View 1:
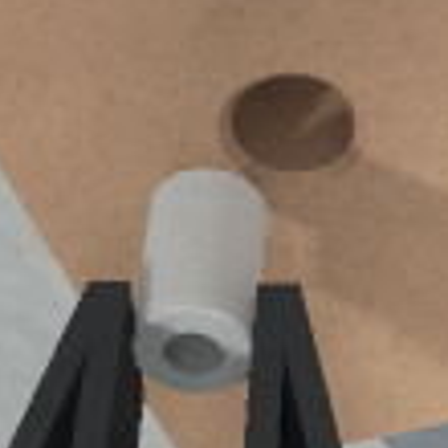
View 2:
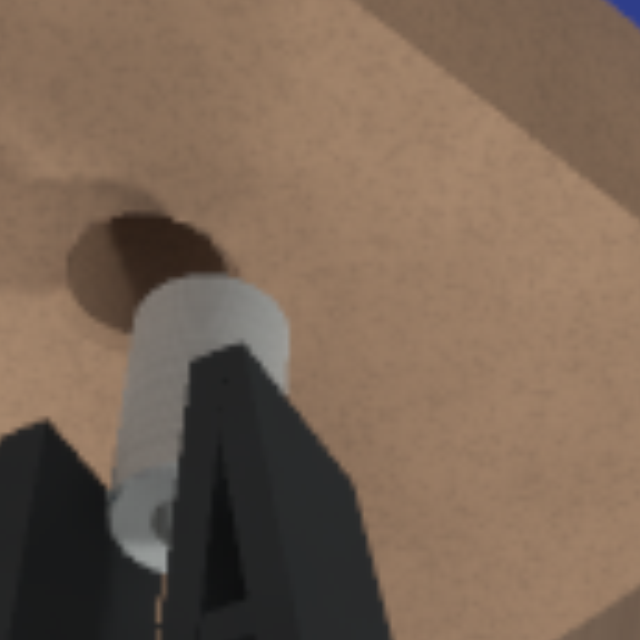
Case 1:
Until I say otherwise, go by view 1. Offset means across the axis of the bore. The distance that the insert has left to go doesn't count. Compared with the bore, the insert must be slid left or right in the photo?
Right

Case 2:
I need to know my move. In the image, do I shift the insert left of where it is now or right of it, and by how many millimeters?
Right of it, 7.9 mm

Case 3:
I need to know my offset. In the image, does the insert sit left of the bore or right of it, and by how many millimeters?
Left of it, 7.9 mm

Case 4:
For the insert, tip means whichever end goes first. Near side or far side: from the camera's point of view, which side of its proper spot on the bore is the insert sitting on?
Far side

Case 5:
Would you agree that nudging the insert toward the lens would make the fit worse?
No
